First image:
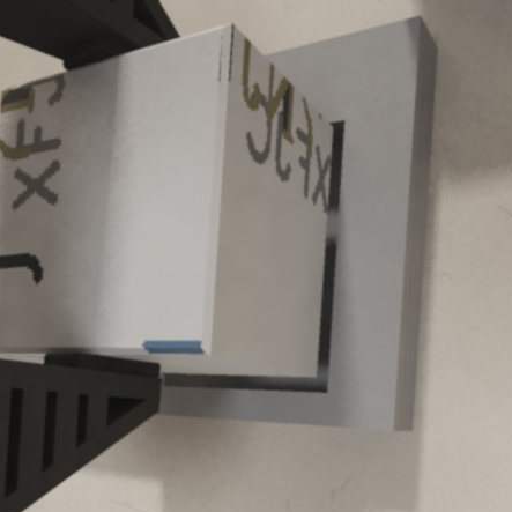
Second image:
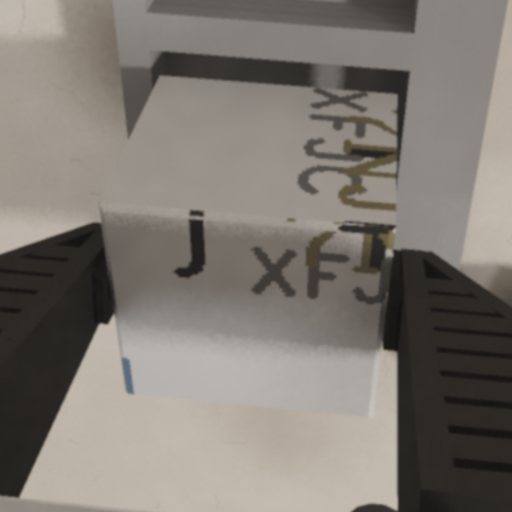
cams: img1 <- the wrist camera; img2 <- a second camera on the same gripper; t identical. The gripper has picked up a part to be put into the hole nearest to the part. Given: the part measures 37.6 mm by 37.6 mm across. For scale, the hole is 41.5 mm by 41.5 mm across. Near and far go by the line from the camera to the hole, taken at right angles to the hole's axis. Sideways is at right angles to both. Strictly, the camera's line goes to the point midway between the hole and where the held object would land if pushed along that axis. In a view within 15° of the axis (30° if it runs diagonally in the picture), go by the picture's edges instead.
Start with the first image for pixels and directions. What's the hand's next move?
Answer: It's lined up and straight, so guide it straight in.
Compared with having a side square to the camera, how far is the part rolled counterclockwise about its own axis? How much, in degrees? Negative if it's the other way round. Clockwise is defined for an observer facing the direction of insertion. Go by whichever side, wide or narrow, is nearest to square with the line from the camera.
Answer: 23
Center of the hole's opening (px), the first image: (218, 265)
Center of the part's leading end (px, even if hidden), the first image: (219, 261)
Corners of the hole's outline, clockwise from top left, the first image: (129, 159), (344, 119), (327, 392), (115, 384)
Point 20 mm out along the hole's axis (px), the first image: (148, 236)
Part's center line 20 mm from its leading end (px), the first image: (148, 230)
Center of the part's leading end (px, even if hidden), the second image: (277, 175)
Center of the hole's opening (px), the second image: (277, 165)
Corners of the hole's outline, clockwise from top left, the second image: (149, 49), (410, 70), (387, 264), (165, 244)
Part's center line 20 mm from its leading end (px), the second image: (259, 258)
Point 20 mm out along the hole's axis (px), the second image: (259, 245)
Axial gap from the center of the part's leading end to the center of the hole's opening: 2 mm
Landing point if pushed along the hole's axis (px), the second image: (278, 169)
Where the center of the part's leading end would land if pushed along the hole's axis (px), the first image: (224, 263)
